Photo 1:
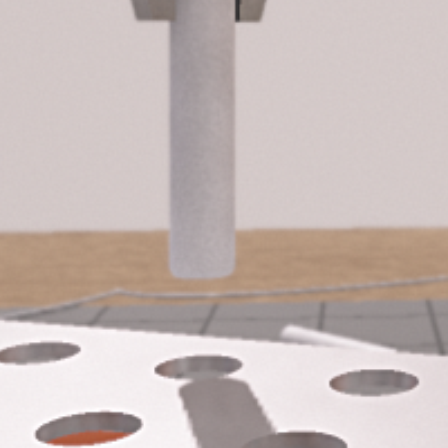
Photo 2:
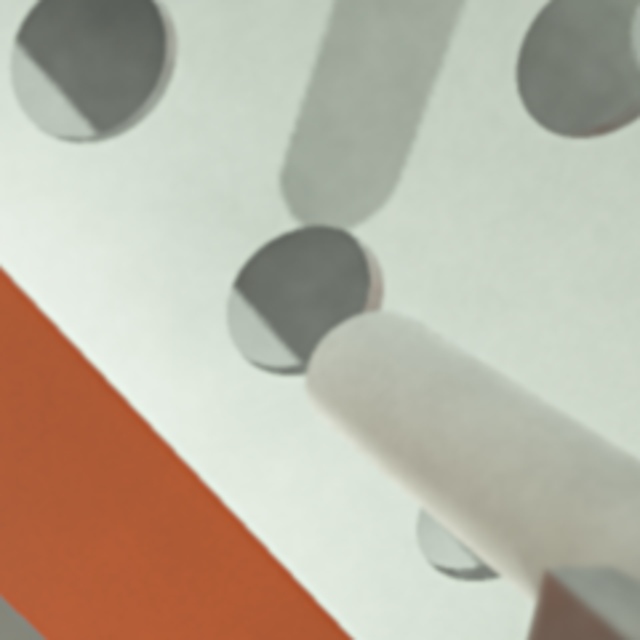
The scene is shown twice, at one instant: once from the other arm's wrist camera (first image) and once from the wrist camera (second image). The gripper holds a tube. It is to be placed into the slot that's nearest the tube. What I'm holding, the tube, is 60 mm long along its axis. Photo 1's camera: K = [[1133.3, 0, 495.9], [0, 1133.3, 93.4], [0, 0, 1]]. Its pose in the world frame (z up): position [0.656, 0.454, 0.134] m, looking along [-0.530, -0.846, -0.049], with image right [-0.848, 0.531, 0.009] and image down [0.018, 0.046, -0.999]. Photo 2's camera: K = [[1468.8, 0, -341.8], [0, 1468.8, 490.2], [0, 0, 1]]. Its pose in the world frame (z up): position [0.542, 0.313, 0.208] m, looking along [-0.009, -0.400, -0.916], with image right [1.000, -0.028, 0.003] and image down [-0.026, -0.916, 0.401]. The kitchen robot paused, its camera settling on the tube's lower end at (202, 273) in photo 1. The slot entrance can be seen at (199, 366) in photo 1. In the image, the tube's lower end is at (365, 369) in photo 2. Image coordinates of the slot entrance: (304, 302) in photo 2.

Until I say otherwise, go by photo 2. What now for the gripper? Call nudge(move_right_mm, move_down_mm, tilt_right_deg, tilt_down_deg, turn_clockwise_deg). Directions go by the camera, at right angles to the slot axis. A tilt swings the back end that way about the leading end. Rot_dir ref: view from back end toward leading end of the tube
nudge(1.0, -1.2, 0, 0, 0)
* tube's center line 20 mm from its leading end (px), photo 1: (202, 151)
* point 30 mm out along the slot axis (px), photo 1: (198, 184)
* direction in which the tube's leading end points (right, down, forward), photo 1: [-0.01, 1.00, 0.05]
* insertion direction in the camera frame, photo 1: [-0.01, 1.00, 0.05]
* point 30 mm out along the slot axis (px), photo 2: (475, 421)
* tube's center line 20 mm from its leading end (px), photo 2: (494, 463)
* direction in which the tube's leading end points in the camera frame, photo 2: [0.00, -0.40, 0.92]
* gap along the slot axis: 15.1 mm
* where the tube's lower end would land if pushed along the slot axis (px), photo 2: (291, 315)
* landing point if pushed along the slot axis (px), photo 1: (202, 364)
